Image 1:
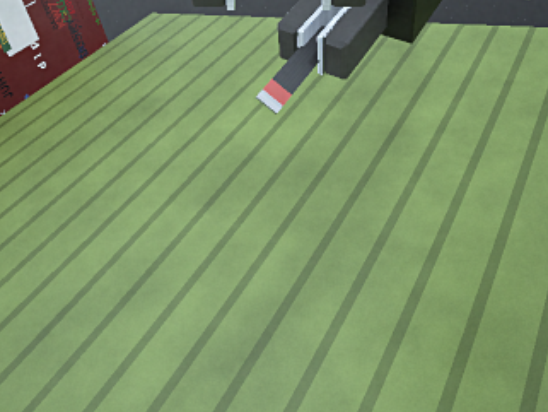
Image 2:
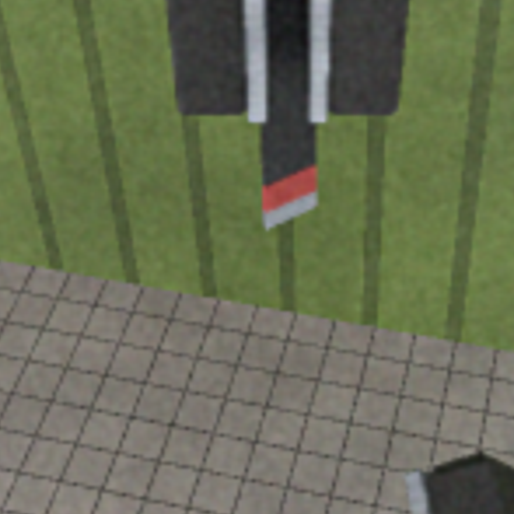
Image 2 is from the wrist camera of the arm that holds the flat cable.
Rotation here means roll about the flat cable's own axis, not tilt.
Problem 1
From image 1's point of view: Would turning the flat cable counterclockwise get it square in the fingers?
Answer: Yes
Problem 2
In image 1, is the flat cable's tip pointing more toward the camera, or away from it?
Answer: Toward
